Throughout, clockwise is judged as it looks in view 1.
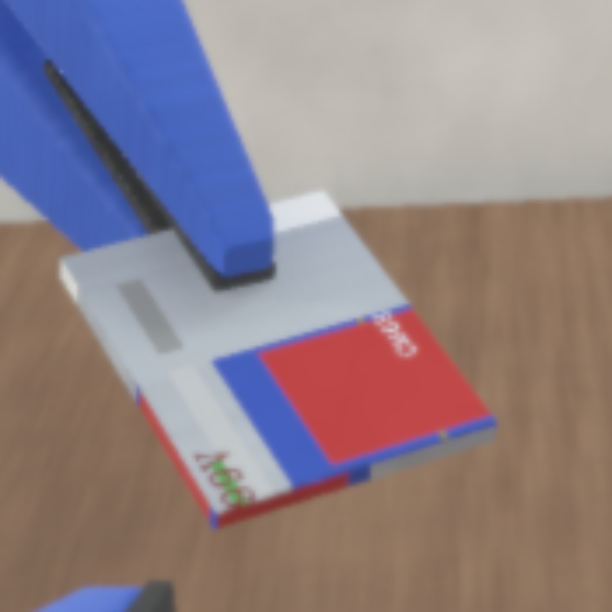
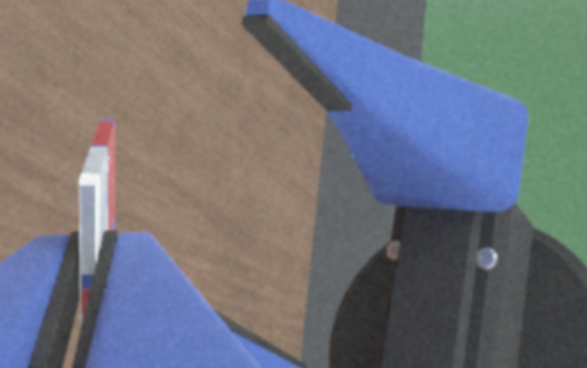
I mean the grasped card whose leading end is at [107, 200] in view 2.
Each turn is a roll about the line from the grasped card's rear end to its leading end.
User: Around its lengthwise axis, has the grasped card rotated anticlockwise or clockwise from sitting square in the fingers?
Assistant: anticlockwise
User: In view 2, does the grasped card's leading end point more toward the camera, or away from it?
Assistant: away
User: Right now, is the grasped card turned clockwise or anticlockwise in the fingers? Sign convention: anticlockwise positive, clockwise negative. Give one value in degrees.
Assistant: +3
